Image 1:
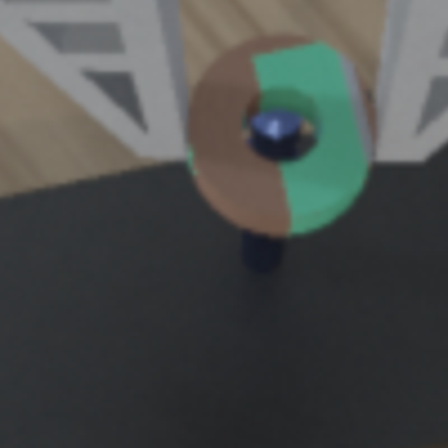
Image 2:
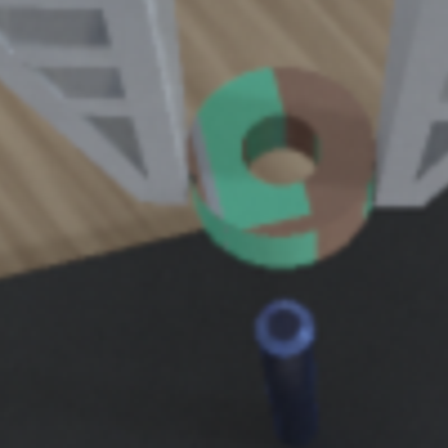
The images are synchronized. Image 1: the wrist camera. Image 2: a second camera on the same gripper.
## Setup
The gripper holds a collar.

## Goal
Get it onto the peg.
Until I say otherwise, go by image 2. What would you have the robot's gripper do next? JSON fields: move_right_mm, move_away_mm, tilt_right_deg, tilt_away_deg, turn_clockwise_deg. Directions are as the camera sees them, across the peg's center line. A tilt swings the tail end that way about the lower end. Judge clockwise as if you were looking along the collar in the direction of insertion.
{"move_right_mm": -1.4, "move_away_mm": -10.9, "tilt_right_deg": -1, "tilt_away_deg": -6, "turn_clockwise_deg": 0}
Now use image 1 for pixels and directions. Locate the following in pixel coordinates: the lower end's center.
[279, 146]
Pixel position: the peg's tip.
[277, 106]
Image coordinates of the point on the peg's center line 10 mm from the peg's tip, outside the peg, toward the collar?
[280, 68]
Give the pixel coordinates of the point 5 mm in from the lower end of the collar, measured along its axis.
[281, 132]
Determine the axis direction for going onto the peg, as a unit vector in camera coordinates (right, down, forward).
[-0.04, 0.29, 0.96]
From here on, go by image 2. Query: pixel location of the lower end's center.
[282, 184]
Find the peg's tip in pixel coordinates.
[284, 325]
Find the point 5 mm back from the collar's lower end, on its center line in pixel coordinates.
[281, 161]
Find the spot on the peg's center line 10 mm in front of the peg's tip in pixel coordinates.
[281, 299]
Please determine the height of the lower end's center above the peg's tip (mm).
14.7 mm
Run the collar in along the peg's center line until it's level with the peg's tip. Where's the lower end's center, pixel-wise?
[287, 231]
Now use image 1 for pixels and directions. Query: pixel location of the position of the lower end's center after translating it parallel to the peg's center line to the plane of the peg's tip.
[274, 196]
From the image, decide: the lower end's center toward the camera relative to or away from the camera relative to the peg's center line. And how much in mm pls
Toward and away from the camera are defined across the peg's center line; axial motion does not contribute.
toward, 11.0 mm
